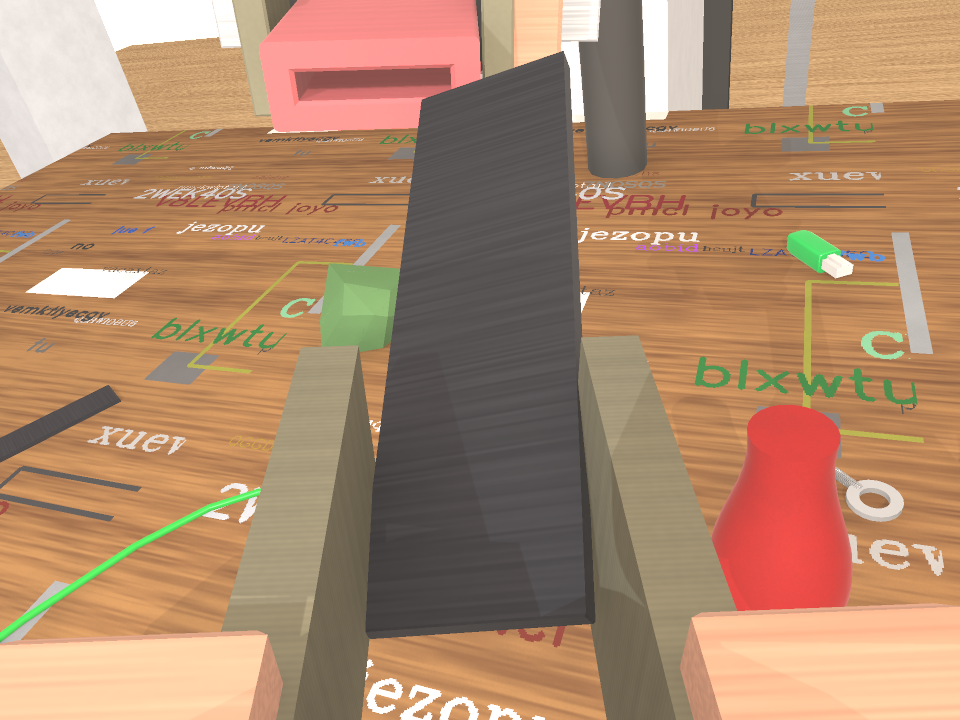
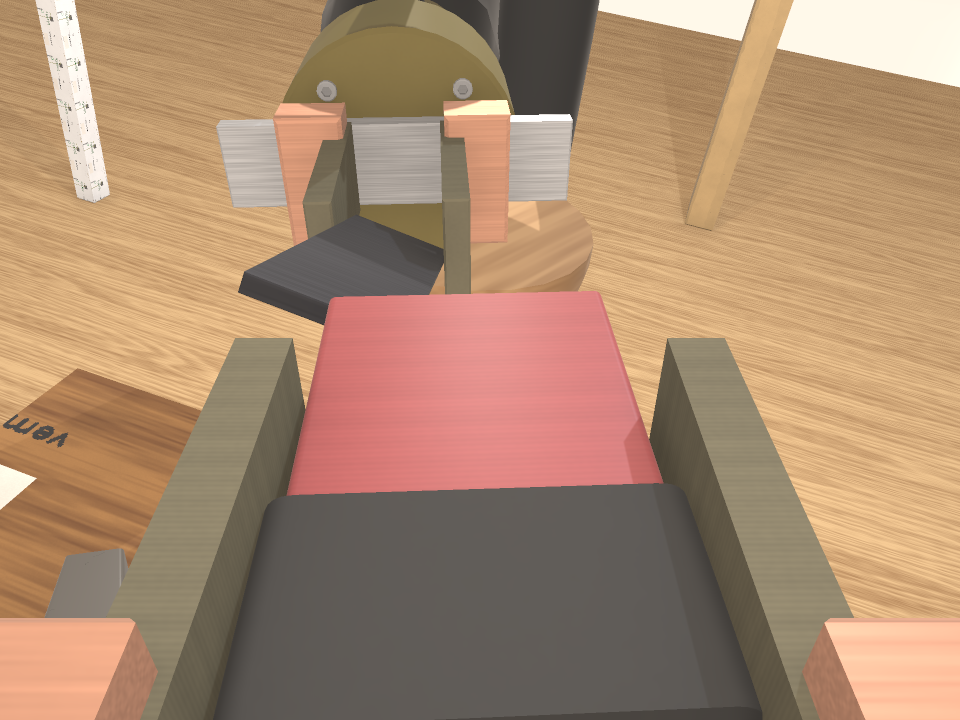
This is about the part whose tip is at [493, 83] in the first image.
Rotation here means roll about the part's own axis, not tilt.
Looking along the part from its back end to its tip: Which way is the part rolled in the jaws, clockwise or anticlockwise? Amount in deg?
anticlockwise, 22 deg
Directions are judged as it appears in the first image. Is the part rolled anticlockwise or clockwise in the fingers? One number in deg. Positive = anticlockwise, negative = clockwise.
+22
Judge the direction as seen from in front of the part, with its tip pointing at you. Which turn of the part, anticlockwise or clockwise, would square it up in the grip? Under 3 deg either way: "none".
anticlockwise
